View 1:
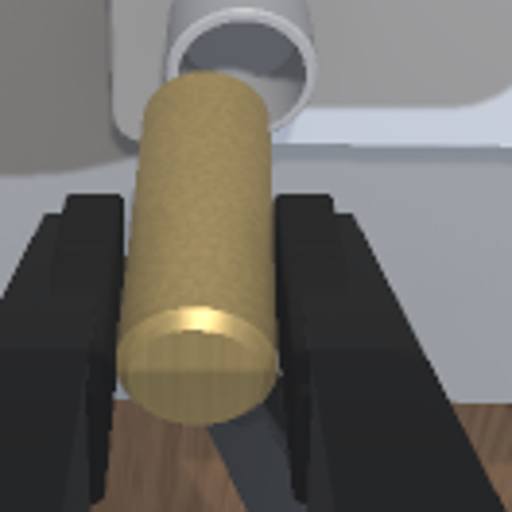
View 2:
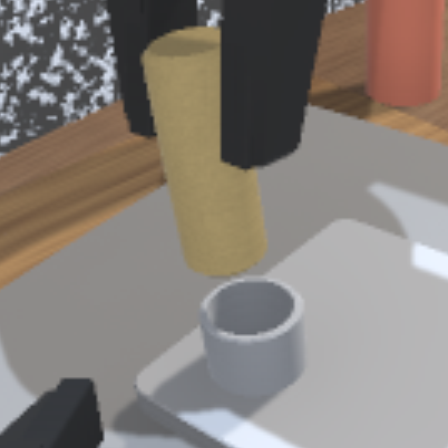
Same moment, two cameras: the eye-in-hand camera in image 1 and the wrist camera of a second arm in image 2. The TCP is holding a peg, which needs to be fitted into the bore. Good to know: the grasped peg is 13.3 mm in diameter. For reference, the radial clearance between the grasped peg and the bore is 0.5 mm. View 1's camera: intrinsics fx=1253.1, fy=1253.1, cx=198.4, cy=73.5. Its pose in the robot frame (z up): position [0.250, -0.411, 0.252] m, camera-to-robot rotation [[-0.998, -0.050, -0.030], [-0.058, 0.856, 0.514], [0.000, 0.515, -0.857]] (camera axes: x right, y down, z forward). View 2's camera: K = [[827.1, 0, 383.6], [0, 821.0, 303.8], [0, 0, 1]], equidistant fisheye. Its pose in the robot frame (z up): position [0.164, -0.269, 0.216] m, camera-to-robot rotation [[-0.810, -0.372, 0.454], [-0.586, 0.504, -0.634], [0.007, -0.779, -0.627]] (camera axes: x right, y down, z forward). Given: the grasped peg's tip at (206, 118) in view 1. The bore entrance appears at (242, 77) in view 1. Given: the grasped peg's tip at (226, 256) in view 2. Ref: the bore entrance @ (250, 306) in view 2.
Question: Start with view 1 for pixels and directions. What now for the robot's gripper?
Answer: Tilt the peg's tail end 2° towards the camera, pivoting on its tip. Shift the peg 0.004 m right. Then guide it straight in.
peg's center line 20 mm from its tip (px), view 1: (201, 244)
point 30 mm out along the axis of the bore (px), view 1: (251, 249)
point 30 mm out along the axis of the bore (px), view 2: (232, 141)
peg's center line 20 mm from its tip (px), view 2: (206, 145)
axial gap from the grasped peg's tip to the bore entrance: 0.008 m
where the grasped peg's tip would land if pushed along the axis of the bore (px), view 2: (232, 298)
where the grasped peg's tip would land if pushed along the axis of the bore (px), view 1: (206, 76)
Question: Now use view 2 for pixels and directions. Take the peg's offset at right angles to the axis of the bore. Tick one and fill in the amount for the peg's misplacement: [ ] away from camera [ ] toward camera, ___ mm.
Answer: Away from camera, 3 mm
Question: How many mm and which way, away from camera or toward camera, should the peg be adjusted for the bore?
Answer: 3 mm toward the camera.
